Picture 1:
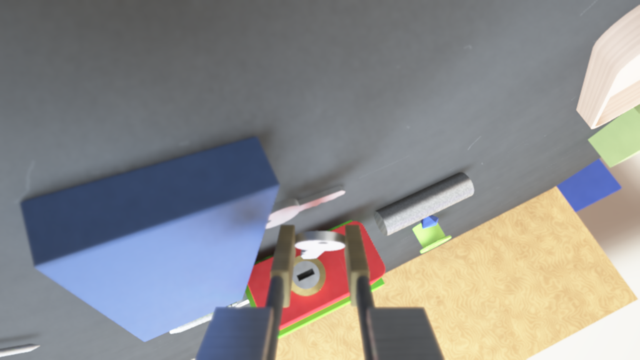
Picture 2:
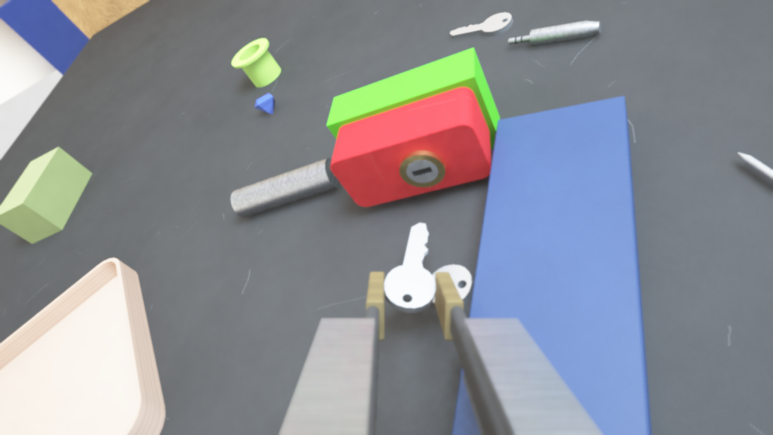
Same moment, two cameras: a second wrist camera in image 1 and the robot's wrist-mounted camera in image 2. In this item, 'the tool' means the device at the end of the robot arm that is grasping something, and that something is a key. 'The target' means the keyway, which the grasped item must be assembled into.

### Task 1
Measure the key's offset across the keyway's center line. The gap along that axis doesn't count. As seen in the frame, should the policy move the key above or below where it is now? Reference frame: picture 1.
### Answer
Below
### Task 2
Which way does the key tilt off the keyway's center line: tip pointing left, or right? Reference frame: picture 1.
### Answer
Left
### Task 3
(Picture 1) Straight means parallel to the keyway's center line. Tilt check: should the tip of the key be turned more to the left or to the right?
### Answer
right
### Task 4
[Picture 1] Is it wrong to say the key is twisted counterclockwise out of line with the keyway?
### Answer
Yes
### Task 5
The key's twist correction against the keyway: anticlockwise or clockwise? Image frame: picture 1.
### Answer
The twist correction is anticlockwise.
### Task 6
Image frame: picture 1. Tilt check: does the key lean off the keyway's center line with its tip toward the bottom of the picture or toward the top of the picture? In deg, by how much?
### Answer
Up, 3 degrees
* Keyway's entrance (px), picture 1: (305, 274)
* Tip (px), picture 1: (306, 255)
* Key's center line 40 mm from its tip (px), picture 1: (324, 237)
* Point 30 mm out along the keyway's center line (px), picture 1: (310, 262)
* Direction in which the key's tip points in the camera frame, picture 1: [-0.20, 0.34, 0.92]
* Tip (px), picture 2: (422, 225)
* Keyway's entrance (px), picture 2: (422, 171)
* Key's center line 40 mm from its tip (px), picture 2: (406, 305)
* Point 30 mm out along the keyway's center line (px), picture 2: (418, 223)
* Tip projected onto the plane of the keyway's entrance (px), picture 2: (425, 177)
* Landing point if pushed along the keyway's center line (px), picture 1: (302, 268)
